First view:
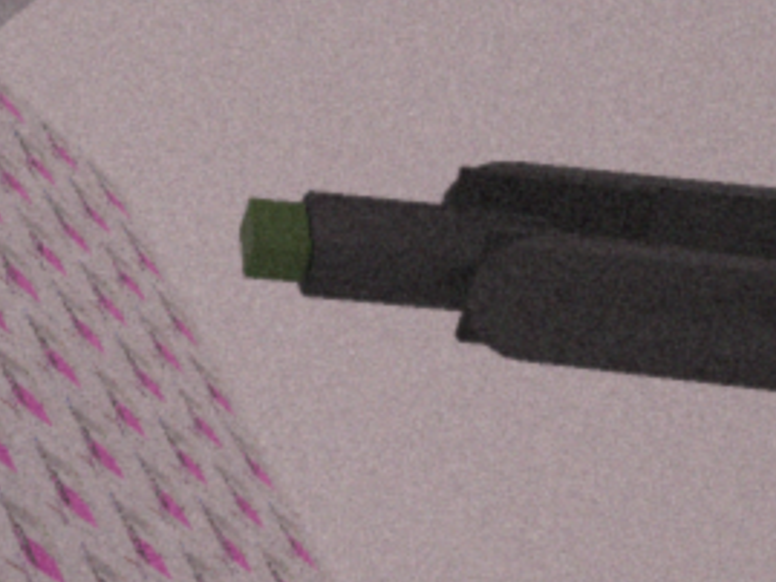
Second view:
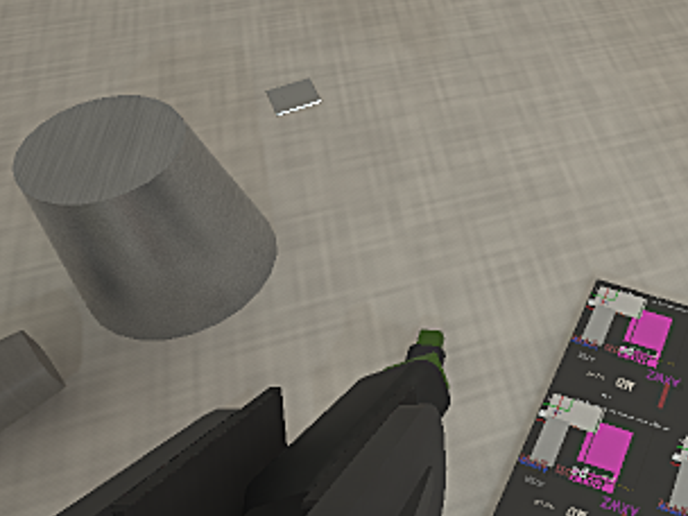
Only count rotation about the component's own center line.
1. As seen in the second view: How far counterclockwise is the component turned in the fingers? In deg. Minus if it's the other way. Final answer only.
+17.4

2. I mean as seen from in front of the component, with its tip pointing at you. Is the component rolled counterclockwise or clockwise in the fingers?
clockwise
